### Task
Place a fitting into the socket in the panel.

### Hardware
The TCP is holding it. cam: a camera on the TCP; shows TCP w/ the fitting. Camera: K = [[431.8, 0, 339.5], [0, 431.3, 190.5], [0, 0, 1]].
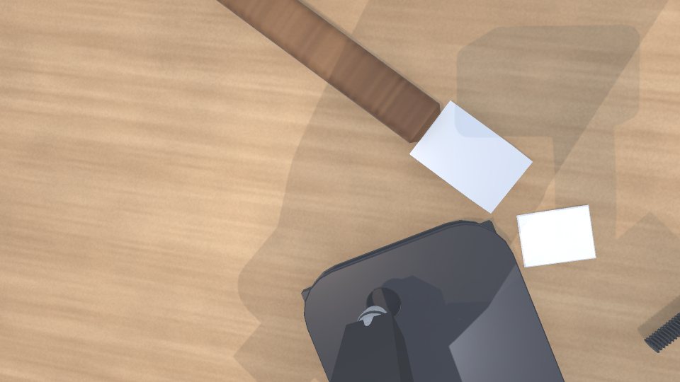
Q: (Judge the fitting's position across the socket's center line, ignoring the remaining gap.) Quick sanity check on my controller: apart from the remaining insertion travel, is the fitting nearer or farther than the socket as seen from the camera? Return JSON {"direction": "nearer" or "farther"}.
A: {"direction": "nearer"}
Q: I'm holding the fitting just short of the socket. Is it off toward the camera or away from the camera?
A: It's off toward the camera.
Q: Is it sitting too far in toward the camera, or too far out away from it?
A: Too far in toward the camera
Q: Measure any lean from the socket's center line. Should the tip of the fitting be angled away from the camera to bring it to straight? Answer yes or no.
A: yes
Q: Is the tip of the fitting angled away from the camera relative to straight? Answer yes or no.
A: no
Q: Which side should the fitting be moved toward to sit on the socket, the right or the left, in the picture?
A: right
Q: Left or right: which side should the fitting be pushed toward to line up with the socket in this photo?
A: right
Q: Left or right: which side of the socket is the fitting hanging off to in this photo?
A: left
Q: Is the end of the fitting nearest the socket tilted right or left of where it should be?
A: left
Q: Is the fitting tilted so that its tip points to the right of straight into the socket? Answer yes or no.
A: no
